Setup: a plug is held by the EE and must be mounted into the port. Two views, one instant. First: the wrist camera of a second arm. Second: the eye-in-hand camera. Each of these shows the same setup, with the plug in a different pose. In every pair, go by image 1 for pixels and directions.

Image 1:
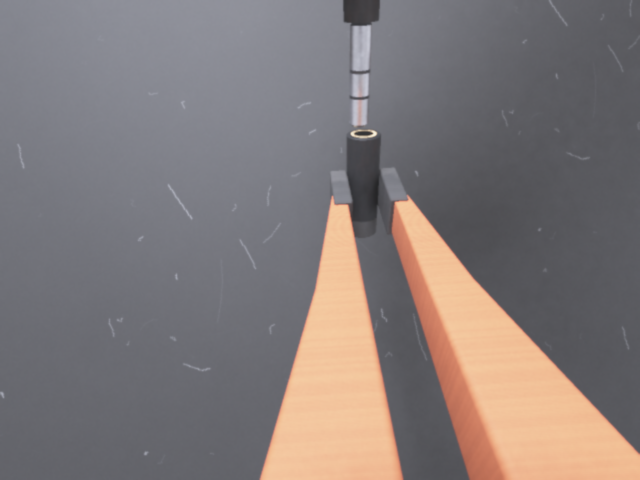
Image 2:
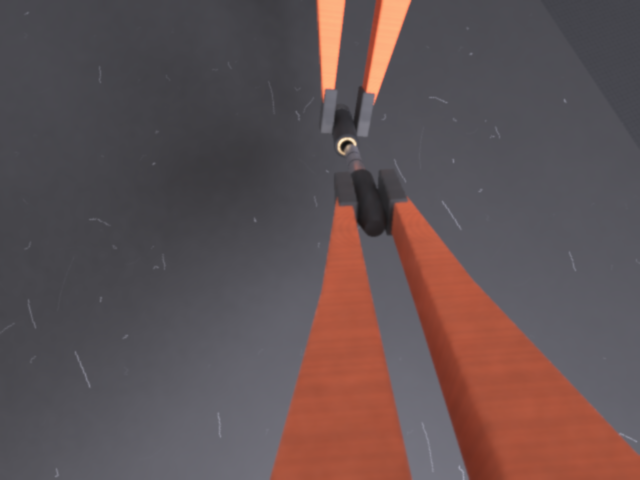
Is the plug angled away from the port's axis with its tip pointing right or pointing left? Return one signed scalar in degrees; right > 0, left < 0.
0
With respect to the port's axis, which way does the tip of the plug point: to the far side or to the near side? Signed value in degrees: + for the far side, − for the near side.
4
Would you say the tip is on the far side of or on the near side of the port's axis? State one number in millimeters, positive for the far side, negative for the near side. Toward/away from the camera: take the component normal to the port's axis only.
0.1
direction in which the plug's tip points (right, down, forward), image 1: [0.04, 0.80, 0.60]

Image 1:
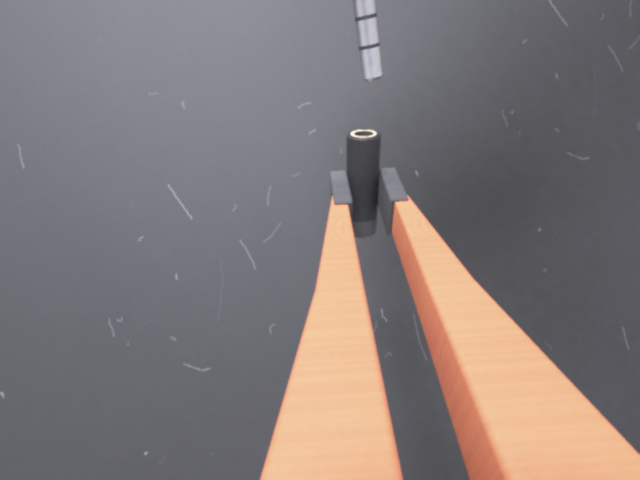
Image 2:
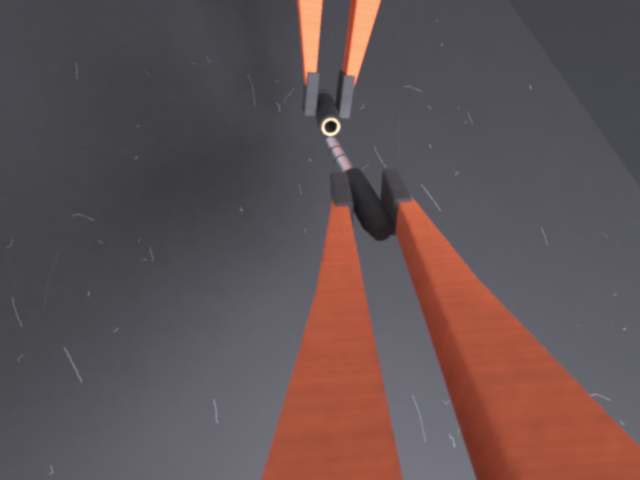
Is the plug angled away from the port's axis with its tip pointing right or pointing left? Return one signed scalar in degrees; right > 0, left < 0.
9
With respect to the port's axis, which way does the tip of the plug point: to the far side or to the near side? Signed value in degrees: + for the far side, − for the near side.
-1
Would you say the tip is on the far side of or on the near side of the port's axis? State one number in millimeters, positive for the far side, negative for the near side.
0.8
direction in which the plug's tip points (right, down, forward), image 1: [0.20, 0.84, 0.51]

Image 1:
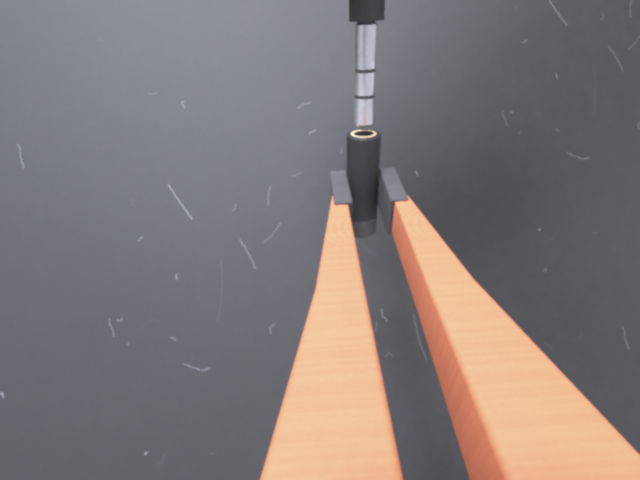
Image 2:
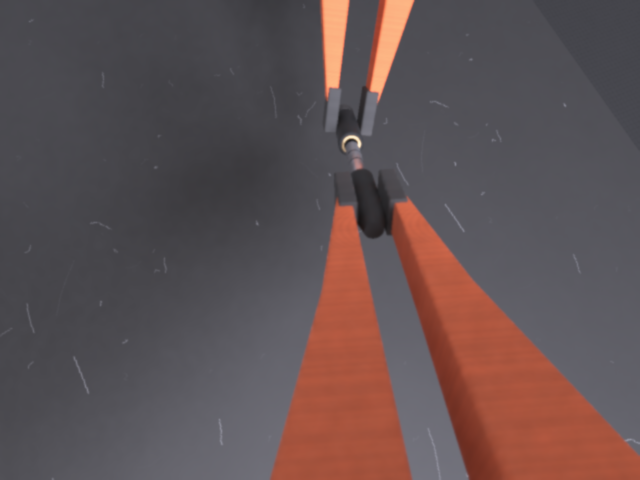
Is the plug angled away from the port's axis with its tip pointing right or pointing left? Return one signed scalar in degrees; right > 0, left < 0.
0
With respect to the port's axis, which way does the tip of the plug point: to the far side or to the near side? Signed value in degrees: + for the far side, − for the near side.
0
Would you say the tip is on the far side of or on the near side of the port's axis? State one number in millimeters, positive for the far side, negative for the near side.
0.0
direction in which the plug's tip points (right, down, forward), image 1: [0.04, 0.84, 0.55]
